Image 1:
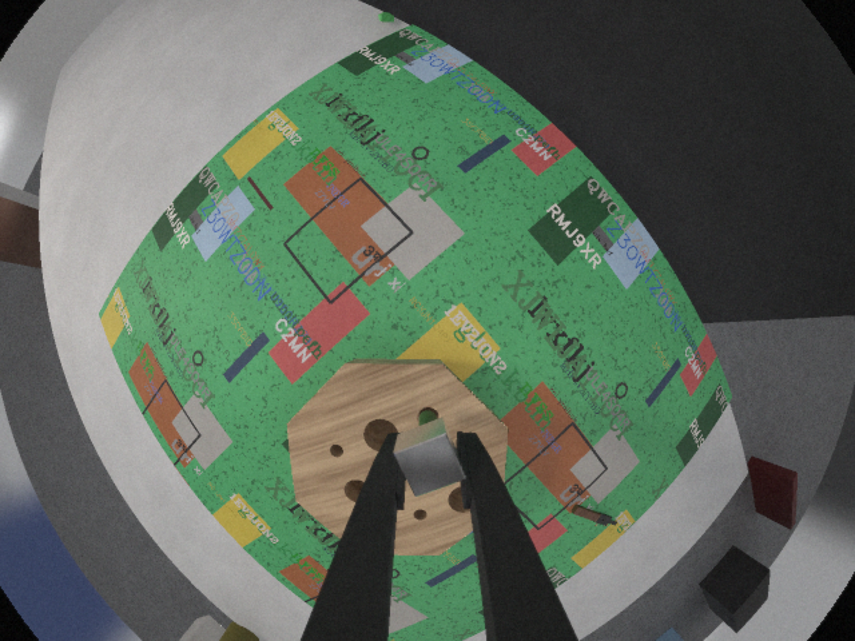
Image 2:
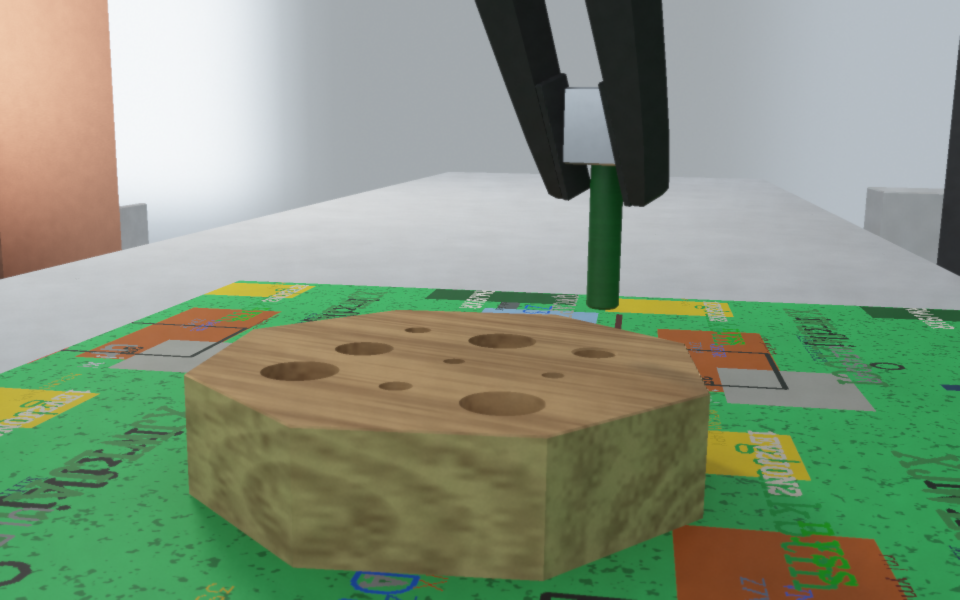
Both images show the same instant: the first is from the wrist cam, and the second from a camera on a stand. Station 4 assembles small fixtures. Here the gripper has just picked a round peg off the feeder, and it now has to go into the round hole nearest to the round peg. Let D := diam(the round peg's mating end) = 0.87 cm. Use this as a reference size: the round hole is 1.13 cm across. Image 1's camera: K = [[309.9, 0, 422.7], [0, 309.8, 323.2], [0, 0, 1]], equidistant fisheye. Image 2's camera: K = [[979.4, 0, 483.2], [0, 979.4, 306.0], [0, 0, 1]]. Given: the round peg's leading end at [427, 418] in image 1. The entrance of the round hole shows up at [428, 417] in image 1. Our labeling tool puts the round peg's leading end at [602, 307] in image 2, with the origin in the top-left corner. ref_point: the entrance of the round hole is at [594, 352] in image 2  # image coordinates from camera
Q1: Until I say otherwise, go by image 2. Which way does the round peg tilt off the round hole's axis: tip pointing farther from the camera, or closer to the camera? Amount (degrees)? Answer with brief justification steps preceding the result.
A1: If it were straight, the round peg would be seen about 79° from end-on
It's seen about 79° from end-on
Its rear end leans 79 - 79 = 0°
=> 0°
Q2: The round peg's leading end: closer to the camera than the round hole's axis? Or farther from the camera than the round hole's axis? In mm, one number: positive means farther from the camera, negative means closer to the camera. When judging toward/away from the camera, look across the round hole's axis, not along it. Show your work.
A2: Image 2: tip at [602, 307], round hole at [594, 352]
Image 1: tip at [427, 418], round hole at [428, 417]
Let g be the gap along the axis, d the offset away from image 2's camera, and s the offset to the right in image 2
s ≈ 1.6 mm
In image 2 it looks 12.3 mm out along the axis: 0.97 g + 0.23 d = 12.3
In image 1 it looks 0.3 mm out along the axis: 0.27 g - 0.74 d - 0.61 s = 0.3
Solving: g = 12.0 mm, d = 2.7 mm
=> 2.7
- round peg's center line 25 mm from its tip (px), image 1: [428, 434]
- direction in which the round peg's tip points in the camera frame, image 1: [0.00, 0.03, 1.00]
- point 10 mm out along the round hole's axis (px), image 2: [595, 316]
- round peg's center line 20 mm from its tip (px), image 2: [605, 233]
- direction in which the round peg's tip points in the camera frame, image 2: [-0.01, 0.98, 0.19]
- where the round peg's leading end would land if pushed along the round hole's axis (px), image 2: [600, 350]
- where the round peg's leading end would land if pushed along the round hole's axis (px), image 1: [427, 412]
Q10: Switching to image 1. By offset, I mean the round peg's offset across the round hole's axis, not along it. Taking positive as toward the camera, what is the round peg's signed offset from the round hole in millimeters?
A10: +3.1 mm
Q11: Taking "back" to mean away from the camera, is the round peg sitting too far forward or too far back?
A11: too far forward
